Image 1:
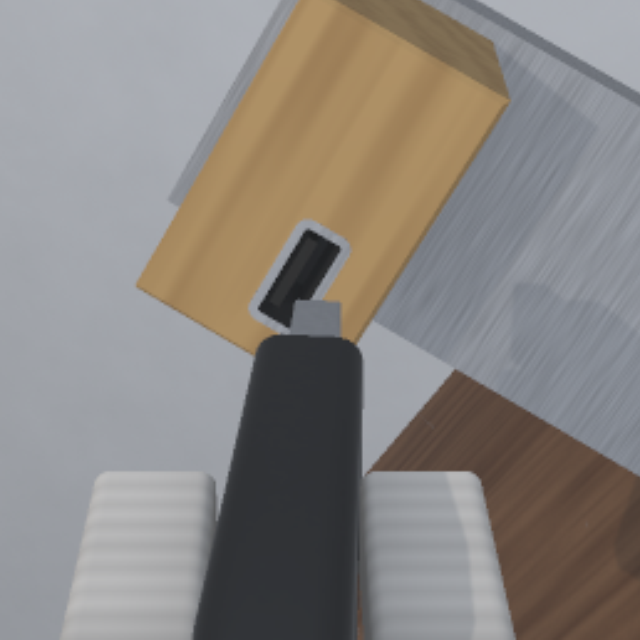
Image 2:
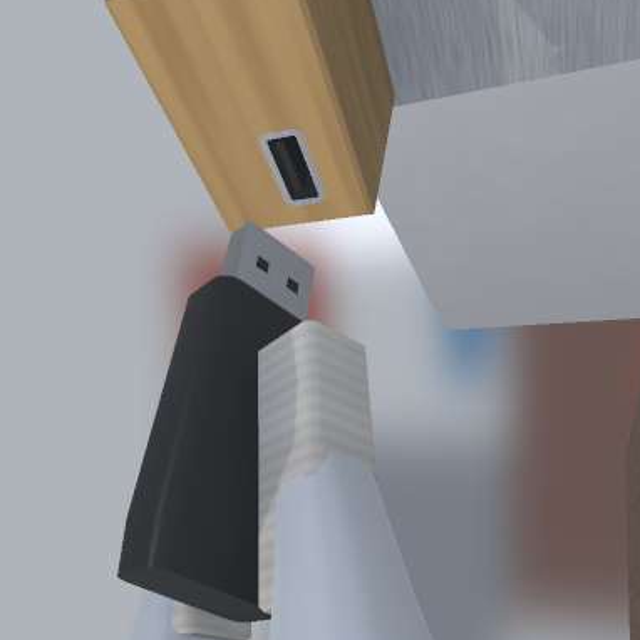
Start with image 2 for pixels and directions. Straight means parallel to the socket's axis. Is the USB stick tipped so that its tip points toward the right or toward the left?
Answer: Its tip points toward the left.
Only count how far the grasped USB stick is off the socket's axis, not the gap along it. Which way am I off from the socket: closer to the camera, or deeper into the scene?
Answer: Closer to the camera.
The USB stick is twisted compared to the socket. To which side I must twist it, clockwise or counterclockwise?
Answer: Clockwise
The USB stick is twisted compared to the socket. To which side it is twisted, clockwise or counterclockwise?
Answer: Counterclockwise
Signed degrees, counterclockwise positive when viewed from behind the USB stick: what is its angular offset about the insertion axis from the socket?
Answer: +29
